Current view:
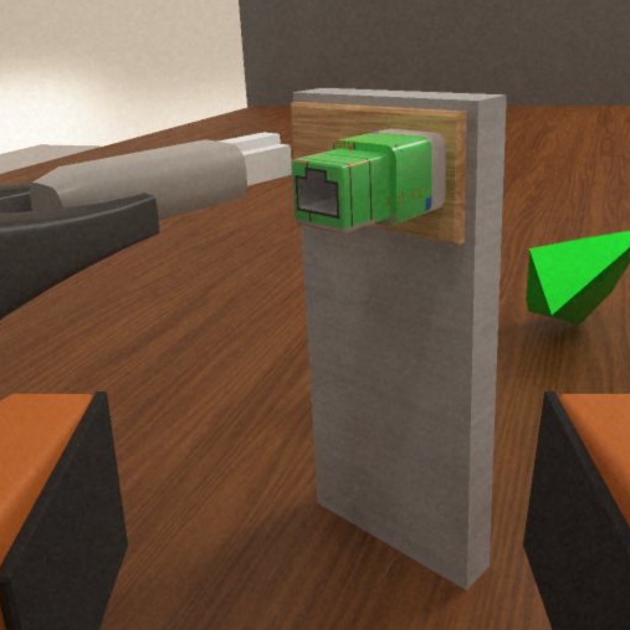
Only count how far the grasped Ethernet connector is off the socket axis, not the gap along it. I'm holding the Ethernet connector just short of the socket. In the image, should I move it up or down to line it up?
down
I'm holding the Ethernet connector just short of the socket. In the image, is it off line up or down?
up
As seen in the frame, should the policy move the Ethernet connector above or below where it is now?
Below
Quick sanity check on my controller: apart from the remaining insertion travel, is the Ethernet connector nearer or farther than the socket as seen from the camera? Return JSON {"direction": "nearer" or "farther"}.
{"direction": "farther"}
